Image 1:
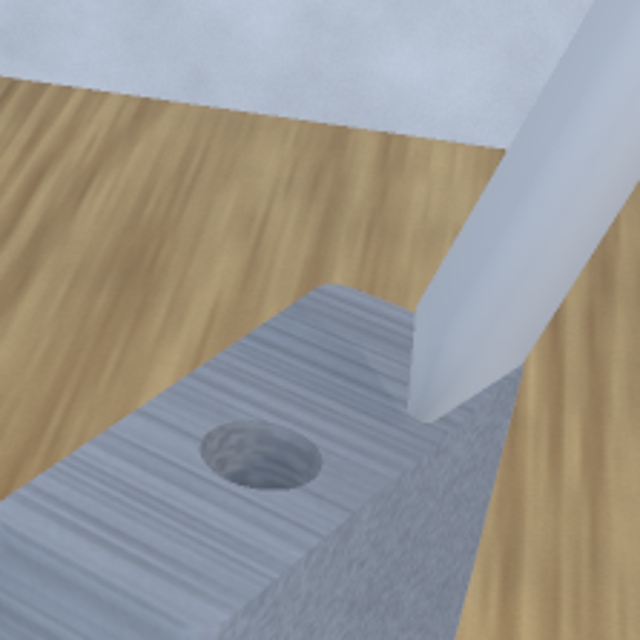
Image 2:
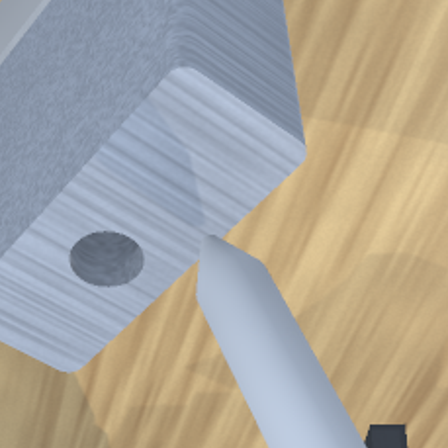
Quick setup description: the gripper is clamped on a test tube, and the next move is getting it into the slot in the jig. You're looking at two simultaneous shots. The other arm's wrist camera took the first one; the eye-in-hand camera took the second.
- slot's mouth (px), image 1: x=261, y=454
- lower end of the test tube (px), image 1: x=420, y=414
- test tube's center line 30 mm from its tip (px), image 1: x=583, y=146
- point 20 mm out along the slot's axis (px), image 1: x=291, y=269
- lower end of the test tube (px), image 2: x=209, y=241
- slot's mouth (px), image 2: x=106, y=259
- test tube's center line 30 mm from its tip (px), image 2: x=285, y=387
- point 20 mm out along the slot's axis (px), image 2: x=104, y=355
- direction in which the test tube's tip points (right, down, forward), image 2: [-0.30, -0.71, 0.64]
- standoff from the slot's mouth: 2.1 mm
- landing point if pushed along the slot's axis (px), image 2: x=208, y=232
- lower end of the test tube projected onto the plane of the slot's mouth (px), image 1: x=416, y=432

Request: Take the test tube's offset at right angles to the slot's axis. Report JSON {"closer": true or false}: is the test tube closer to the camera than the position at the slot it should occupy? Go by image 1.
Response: {"closer": false}

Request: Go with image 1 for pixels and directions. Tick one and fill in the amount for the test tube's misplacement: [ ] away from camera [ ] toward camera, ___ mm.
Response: Away from camera, 8.7 mm

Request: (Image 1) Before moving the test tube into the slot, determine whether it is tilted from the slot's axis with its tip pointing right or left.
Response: left

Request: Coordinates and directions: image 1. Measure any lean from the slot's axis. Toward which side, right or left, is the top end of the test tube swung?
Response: right

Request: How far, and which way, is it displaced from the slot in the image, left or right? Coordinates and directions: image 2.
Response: 15.4 mm right
